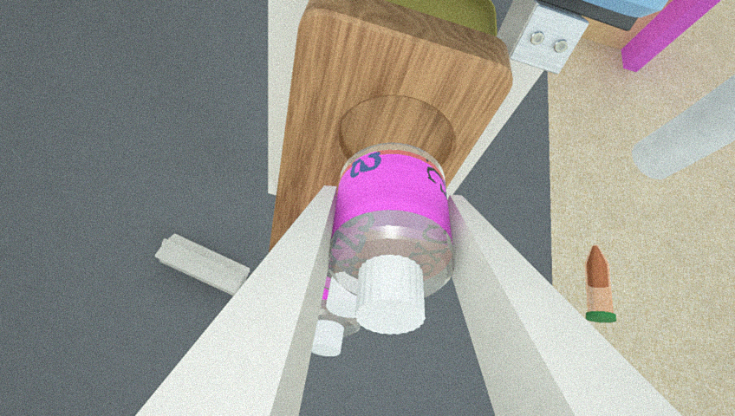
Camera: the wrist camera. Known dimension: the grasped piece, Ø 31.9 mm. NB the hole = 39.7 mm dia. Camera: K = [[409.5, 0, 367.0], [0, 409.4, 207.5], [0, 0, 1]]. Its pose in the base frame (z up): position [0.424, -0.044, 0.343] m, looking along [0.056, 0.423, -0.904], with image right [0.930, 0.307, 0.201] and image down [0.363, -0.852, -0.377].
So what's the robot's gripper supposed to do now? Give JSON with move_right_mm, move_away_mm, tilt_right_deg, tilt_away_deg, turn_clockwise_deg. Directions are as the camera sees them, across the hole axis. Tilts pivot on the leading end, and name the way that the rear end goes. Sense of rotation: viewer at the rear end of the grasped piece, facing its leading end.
{"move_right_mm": -0.3, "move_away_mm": 4.4, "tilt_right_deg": -3, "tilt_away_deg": 6, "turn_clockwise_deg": 0}
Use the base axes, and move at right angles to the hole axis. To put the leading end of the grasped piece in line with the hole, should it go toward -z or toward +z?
-z
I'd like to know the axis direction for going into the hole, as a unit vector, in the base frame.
[-0.14, 0.96, -0.24]
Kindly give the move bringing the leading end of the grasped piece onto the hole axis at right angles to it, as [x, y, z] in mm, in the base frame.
[0.8, -1.0, -4.3]
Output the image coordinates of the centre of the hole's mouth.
(394, 145)
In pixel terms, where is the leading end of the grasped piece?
(391, 180)
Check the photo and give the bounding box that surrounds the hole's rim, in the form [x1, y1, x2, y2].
[338, 98, 452, 184]
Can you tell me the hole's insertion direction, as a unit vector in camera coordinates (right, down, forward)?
[0.11, -0.78, 0.62]
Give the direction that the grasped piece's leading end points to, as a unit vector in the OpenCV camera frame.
[0.05, -0.72, 0.69]
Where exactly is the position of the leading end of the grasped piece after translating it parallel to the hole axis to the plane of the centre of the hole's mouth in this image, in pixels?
(396, 136)
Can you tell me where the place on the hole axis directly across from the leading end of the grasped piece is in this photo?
(389, 189)
